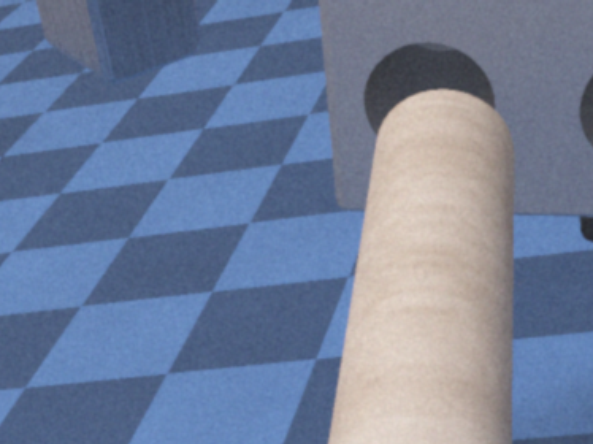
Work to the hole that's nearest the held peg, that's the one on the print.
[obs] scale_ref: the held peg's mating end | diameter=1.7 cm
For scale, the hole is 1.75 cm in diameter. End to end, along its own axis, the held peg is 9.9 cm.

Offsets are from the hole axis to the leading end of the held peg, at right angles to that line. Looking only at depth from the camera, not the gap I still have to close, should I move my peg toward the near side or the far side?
Toward the far side.
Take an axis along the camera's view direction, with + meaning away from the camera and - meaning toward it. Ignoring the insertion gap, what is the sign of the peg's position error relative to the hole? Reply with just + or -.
-
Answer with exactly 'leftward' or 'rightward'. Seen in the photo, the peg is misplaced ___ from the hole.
rightward
